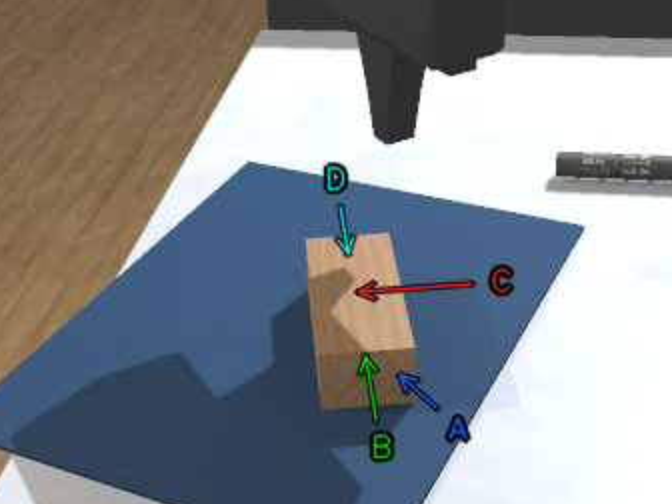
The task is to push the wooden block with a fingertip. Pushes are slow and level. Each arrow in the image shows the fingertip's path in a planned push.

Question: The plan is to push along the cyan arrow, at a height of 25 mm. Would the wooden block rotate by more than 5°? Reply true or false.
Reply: false
